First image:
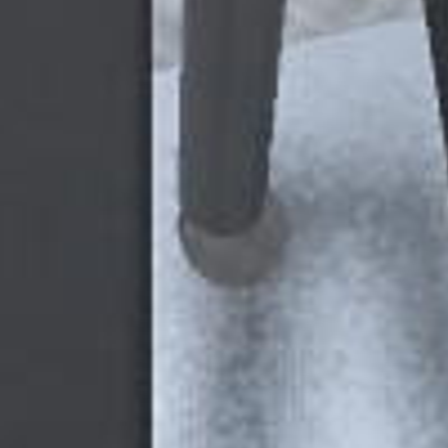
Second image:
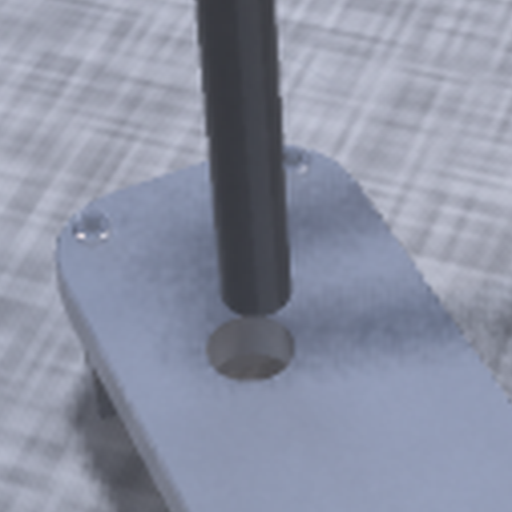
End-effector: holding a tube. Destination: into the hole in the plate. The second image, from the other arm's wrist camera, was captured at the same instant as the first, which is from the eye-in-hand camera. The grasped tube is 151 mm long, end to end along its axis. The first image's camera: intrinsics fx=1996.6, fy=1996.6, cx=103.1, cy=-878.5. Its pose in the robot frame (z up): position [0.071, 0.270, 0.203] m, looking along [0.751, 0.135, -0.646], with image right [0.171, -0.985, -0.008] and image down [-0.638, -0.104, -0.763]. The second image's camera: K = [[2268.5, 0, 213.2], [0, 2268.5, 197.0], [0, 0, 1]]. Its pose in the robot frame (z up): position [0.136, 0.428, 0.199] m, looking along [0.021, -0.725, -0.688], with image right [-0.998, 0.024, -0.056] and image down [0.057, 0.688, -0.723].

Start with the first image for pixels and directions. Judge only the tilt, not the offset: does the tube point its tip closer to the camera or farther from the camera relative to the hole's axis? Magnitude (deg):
closer, 0.4°

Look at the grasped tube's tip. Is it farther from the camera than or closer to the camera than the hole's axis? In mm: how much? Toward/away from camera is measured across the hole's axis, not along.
closer, 0.9 mm

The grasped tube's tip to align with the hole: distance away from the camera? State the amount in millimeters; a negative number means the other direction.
0.9

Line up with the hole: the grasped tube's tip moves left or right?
right

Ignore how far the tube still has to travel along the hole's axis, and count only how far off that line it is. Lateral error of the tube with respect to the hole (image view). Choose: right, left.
Left

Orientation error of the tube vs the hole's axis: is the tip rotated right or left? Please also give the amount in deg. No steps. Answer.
right, 0.2°
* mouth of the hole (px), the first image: (233, 227)
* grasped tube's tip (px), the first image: (221, 188)
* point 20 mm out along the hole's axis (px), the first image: (242, 119)
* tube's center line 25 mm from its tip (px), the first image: (231, 36)
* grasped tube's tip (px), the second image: (256, 291)
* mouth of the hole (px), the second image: (250, 348)
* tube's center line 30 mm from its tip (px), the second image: (239, 57)
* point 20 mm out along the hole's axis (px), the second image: (241, 205)
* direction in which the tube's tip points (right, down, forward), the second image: [0.06, 0.72, 0.69]
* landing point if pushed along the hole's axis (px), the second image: (260, 355)
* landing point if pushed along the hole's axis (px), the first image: (218, 237)

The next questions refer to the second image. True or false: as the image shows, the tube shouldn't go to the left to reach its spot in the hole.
False

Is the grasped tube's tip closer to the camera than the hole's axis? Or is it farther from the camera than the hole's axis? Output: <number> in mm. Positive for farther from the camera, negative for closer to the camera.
-1.1
